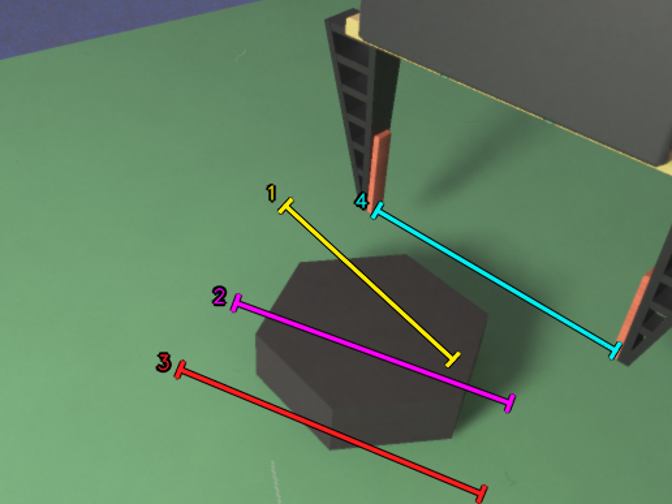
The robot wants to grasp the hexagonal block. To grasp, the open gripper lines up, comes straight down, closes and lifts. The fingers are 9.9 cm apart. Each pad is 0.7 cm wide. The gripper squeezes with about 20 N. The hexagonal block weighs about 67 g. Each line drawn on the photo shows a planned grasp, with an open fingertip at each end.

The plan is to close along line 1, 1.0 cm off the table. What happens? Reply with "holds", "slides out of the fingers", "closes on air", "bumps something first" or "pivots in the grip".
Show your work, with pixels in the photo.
Open fingertips: (285, 205) and (452, 359)
Way in: a finger hits the hexagonal block at (465, 337).
Answer: bumps something first
